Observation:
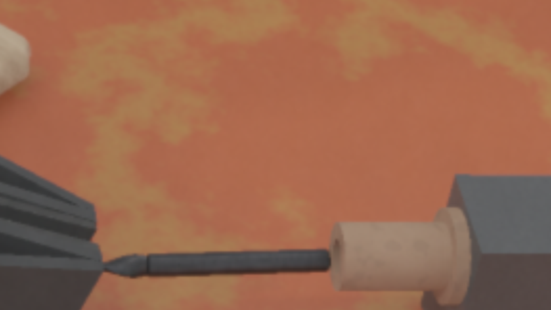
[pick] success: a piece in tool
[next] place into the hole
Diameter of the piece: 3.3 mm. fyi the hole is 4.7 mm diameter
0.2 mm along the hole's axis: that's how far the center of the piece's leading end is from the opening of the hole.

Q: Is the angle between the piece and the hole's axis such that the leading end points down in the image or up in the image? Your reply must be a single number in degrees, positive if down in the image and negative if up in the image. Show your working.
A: Leading end at (328,260)
20 mm back along its center line: (182,264)
If it were straight, that would be at (182,260)
The difference has a component of 3.9 px down in the image
At about 7.49 px/mm, that's 3.9 / 7.49 = 0.5 mm
Its tail end leans asin(0.5 / 20) = 1° that way, so its leading end points up in the image
So: -1
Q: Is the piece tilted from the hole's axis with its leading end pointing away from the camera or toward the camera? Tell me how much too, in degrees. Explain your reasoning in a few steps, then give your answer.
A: If it were straight, the piece would be seen about 77° from end-on
It's seen about 78° from end-on
Its tail end leans 78 - 77 = 1° away from the camera, so its leading end points toward the camera
So: Toward, 1°
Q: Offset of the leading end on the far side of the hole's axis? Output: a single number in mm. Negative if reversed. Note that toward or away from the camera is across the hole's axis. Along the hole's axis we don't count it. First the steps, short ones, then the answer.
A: Leading end at (328,260), hole at (336,256)
Gap along the axis ≈ 0.2 mm
Pushed straight in, it lands at (329,260)
Its miss has a component of 6.8 px away from the camera
Scale that way ≈ 1.7 px/mm
Offset = 6.8 / 1.7 = 4.0 mm
So: +4.0
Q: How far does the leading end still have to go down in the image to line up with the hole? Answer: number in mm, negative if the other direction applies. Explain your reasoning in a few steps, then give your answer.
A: Leading end at (328,260), hole at (336,256)
Gap along the axis ≈ 0.2 mm
Pushed straight in, it lands at (329,260)
Its miss has a component of 3.6 px down in the image
Scale that way ≈ 7.39 px/mm
Offset = 3.6 / 7.39 = 0.5 mm
So: -0.5
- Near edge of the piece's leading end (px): (331,260)
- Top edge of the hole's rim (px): (336,239)
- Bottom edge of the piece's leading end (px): (328,272)
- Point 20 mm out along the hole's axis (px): (188,257)
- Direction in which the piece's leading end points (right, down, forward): [0.97, -0.03, 0.23]
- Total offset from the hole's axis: 4.0 mm
